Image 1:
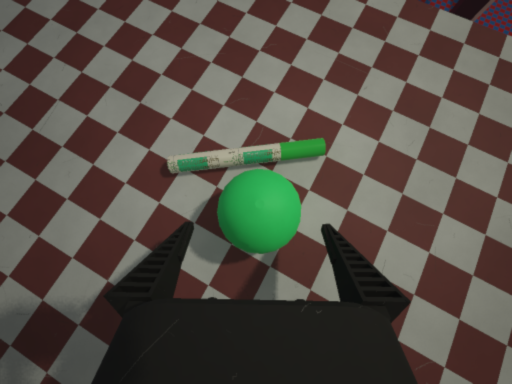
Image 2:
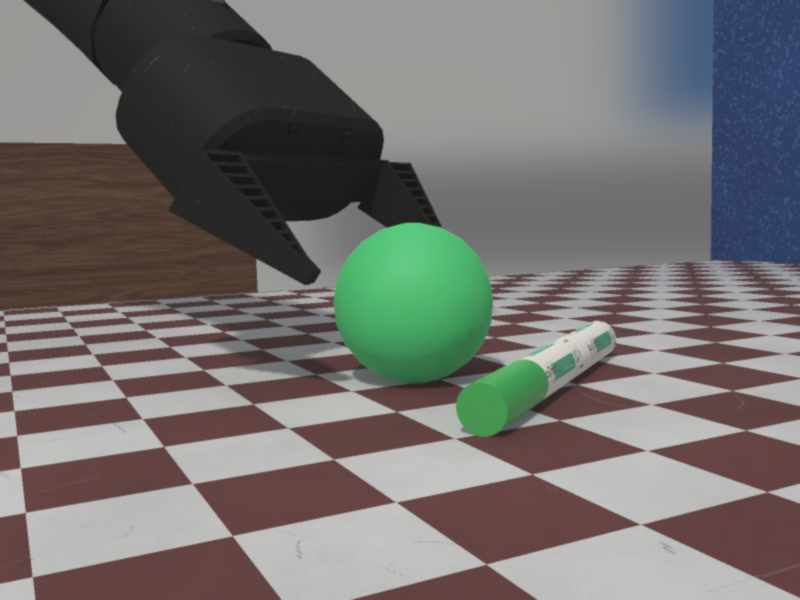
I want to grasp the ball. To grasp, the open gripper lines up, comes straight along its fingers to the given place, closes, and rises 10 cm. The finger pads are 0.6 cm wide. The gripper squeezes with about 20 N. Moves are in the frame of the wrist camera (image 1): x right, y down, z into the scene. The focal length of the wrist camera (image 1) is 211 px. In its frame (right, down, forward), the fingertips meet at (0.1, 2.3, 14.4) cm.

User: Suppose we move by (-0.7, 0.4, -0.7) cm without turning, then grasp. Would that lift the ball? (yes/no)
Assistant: no

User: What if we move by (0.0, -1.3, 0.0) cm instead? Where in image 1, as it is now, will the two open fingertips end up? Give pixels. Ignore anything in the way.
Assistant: (193, 205) and (321, 207)

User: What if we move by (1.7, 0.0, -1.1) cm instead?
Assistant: (216, 227) and (354, 229)

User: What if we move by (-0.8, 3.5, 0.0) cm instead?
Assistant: (182, 276) and (309, 278)
